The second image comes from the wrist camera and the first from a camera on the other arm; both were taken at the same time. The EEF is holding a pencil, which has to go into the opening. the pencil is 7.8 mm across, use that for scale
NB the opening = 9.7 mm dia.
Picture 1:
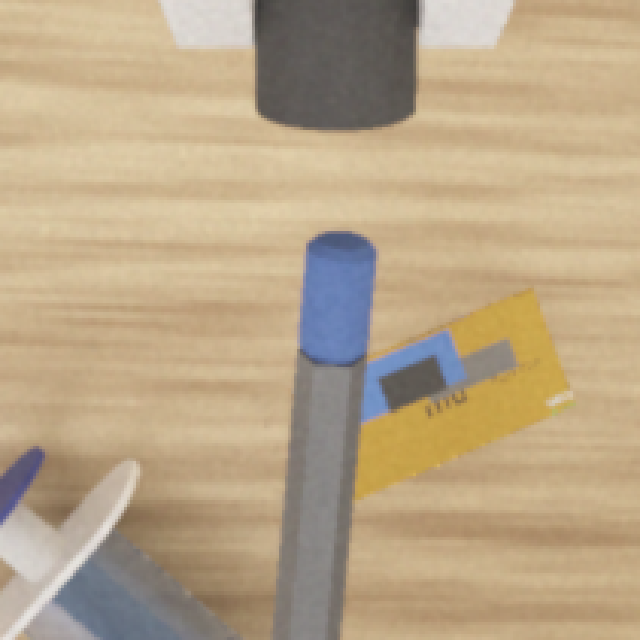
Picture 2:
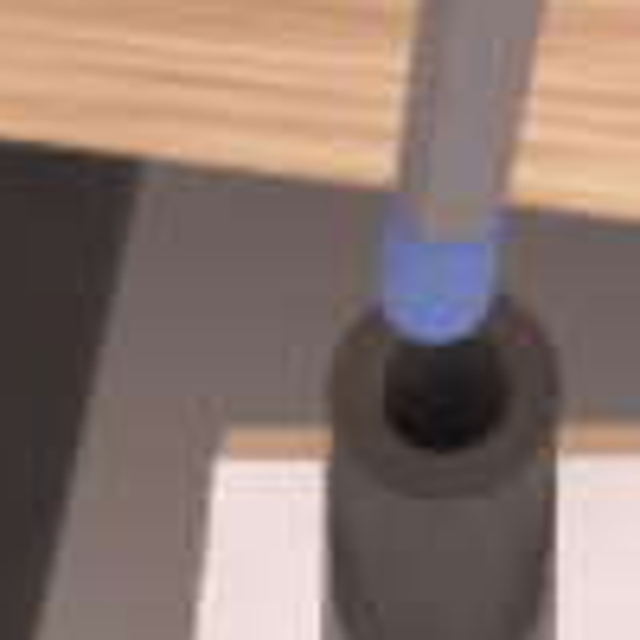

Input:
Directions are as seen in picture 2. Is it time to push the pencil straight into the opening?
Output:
No. Swing the pencil's rear end 4 deg left, pivoting on its leading end. Shift the pencil 1 mm right and 1 mm farther from the camera. Then slide it straight in.
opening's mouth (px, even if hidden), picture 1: (335, 107)
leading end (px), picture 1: (342, 239)
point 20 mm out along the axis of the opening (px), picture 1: (333, 283)
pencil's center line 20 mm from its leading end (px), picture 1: (326, 413)
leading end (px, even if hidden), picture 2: (433, 296)
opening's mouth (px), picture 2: (445, 386)
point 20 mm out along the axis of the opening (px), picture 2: (449, 231)
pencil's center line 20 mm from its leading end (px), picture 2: (460, 133)
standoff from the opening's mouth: 14 mm
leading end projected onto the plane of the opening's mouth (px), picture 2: (431, 404)
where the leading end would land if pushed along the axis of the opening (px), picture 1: (344, 111)

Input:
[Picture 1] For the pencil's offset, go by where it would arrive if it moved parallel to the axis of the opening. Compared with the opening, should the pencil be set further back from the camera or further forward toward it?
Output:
Further back

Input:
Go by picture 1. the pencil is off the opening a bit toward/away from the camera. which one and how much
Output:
toward, 1 mm
